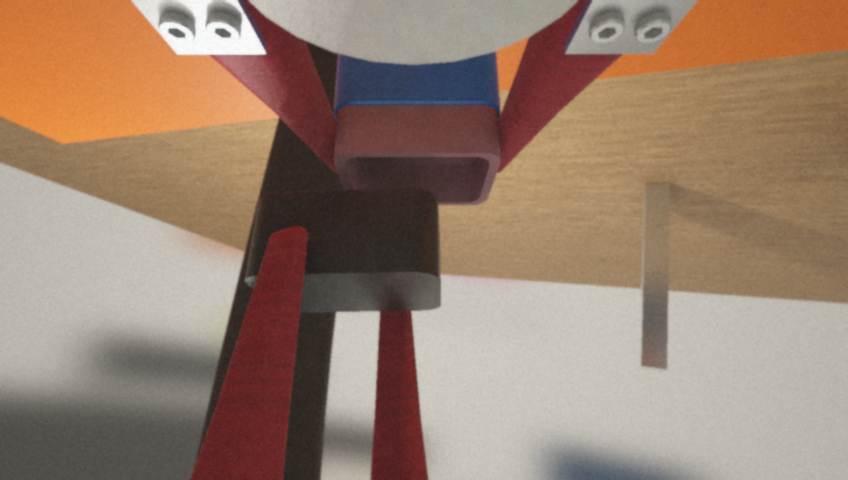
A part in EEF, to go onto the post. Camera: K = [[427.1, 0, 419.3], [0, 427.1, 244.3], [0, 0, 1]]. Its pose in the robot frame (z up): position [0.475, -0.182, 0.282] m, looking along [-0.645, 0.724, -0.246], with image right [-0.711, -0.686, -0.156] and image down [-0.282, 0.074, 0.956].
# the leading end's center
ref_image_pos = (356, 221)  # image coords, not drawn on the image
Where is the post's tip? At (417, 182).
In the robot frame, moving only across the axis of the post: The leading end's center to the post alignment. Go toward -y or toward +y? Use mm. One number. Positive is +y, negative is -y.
-16.9
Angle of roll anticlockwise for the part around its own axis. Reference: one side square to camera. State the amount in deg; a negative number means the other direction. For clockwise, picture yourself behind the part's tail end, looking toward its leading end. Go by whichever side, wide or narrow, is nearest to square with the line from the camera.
13.1
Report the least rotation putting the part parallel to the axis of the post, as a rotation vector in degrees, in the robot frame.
[-3, -3, -1]
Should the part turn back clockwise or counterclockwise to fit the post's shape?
clockwise
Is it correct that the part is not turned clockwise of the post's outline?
Yes
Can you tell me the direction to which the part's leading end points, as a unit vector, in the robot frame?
[0.01, 0.22, -0.98]
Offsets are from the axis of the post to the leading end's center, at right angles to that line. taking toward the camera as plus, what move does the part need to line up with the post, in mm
+5.4 mm
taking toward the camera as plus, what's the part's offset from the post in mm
-5.4 mm
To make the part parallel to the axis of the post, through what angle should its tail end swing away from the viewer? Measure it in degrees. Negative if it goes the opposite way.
4.1
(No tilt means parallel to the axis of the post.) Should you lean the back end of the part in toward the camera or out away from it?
away
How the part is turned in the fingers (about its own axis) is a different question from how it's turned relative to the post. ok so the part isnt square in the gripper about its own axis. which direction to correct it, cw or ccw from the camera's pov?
ccw
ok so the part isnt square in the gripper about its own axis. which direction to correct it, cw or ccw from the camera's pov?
ccw
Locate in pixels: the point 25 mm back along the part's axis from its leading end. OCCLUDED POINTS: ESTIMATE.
(351, 291)
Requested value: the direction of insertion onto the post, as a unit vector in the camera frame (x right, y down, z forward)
[0.00, -0.95, 0.33]
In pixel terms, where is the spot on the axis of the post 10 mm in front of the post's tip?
(417, 208)
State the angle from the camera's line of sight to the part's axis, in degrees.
64.0 degrees
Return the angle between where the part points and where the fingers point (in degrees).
0.0 degrees
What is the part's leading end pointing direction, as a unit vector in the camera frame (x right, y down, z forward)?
[0.00, -0.92, 0.39]
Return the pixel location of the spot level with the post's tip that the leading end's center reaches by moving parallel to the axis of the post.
(358, 187)
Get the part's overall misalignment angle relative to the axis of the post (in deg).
4.1 degrees
